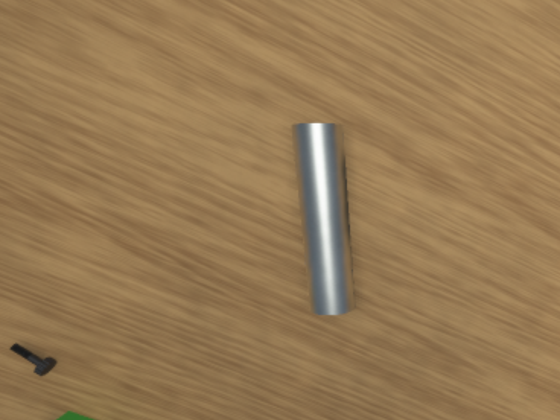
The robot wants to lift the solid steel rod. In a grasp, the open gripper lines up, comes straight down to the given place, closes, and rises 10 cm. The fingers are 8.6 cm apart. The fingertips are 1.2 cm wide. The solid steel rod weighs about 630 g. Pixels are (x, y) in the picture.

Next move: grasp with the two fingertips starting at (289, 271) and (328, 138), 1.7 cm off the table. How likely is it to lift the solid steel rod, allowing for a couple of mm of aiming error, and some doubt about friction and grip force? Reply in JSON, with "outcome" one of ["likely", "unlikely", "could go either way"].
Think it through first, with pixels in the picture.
Way in: a finger hits the solid steel rod at (314, 132).
Answer: {"outcome": "unlikely"}
